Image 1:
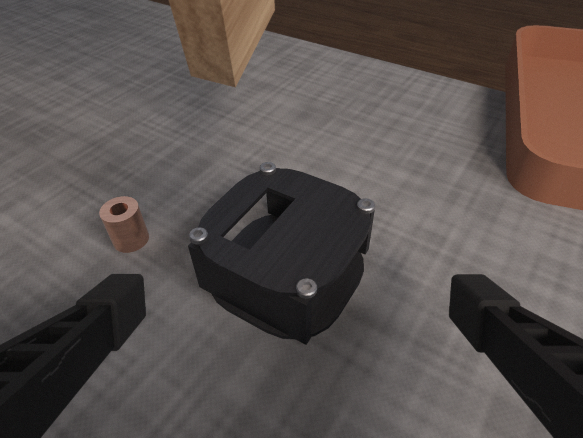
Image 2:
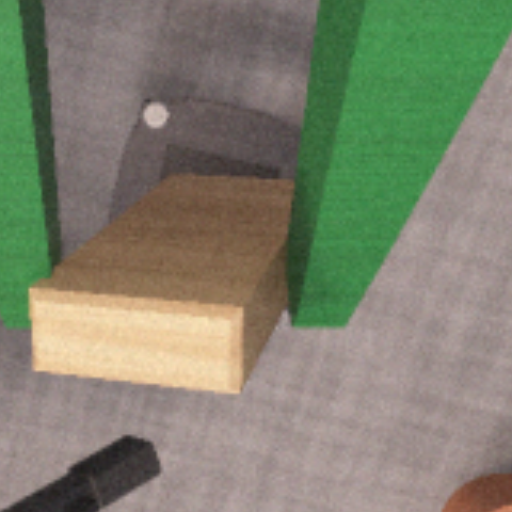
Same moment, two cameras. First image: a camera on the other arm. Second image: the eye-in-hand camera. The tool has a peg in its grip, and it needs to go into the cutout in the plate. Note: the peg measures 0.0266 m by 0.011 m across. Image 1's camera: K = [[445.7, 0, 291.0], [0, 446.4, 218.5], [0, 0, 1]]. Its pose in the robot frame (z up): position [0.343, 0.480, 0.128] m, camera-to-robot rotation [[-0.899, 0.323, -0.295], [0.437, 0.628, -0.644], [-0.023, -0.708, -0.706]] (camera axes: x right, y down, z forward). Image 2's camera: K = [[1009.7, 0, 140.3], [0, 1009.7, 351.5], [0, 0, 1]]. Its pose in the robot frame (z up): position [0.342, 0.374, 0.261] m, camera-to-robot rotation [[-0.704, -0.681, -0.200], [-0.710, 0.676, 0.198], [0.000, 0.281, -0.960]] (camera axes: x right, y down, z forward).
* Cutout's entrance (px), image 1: x=259, y=216
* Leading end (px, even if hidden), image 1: x=235, y=45
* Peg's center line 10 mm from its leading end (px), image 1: x=229, y=9
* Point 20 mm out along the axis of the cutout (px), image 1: x=254, y=168
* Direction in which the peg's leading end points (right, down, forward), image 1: [0.01, 0.44, 0.90]
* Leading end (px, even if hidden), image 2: x=246, y=206
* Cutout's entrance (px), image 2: x=218, y=180
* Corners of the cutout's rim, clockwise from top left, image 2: x=167, y=142, x=281, y=169, x=268, y=217, x=156, y=191
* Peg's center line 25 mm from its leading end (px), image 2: x=212, y=247
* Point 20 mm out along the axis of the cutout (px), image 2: x=225, y=191
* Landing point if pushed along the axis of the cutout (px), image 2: x=221, y=171
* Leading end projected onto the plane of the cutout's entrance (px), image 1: x=254, y=213
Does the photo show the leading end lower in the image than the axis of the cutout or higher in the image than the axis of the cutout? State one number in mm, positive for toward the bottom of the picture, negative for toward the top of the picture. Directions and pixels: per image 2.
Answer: -2.0
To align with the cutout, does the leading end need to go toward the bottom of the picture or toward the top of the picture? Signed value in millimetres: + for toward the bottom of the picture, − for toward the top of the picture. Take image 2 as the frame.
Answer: 2.0
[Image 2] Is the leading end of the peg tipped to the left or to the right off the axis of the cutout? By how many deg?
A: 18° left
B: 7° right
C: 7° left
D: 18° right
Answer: D
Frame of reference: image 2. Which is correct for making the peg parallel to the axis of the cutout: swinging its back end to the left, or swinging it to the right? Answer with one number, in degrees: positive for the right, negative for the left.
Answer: 18
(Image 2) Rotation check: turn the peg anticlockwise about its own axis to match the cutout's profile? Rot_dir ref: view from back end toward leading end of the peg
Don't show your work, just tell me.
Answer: No
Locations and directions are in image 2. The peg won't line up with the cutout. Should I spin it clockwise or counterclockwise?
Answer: Spin it 13° clockwise.
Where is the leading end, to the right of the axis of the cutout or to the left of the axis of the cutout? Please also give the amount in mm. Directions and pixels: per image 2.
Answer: 0.6 mm right
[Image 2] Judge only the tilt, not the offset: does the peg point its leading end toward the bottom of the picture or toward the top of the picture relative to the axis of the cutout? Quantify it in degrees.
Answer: 6° up
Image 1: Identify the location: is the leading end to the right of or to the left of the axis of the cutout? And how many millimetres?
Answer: 1.5 mm left
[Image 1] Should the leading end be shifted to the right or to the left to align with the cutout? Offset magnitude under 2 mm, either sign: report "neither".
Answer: neither
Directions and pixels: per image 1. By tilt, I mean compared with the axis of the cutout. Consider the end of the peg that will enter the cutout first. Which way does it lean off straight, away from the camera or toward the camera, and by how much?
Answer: Away from the camera, 19°
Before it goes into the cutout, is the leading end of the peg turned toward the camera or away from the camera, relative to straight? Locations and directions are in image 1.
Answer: away
